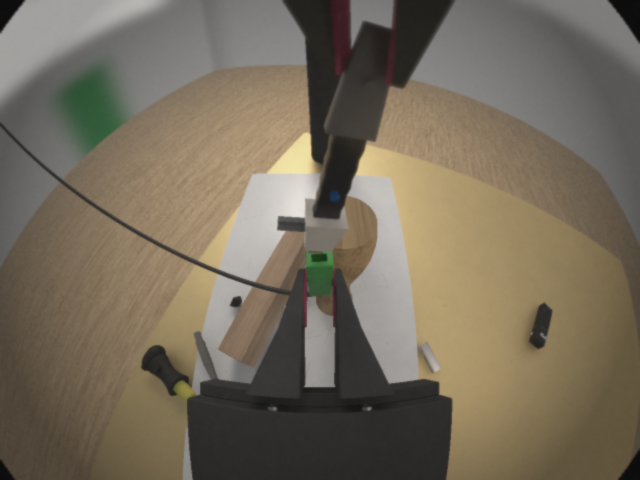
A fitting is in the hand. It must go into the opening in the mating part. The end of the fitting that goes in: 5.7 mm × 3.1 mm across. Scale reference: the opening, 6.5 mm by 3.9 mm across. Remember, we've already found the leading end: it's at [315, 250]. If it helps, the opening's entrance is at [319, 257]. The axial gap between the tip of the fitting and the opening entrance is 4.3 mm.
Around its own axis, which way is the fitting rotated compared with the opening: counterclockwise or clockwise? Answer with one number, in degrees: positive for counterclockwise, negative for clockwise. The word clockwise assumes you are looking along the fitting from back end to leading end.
1
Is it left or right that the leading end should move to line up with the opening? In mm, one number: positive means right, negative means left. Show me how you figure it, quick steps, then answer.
Leading end at [315, 250], opening at [319, 257]
Gap along the axis ≈ 4.3 mm
Pushed straight in, it lands at [315, 256]
Its miss has a component of 3.9 px left
Scale that way ≈ 2.46 px/mm
Offset = 3.9 / 2.46 = 1.6 mm
So: 1.6
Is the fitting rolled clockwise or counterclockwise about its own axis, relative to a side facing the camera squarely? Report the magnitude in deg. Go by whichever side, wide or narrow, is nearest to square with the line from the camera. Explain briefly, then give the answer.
Across its leading end, its midline runs from [307, 249] to [322, 250]
Square to the camera, that would run from [308, 248] to [322, 252]
So it's rolled about 17° counterclockwise
So: counterclockwise, 17°
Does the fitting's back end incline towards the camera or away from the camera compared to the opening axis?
towards
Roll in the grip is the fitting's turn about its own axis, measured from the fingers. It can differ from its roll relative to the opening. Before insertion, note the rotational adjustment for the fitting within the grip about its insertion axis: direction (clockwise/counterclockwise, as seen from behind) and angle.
Clockwise, 30°
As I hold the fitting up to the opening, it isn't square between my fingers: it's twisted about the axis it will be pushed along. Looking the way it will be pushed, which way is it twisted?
Counterclockwise
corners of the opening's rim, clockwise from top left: [311, 254], [326, 253], [327, 261], [311, 262]
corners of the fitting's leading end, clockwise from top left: [307, 246], [321, 247], [322, 253], [307, 253]
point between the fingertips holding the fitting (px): [367, 74]
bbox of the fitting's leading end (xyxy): [307, 246, 322, 253]
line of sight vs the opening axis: 35°
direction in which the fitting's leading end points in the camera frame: [-0.17, 0.57, 0.80]
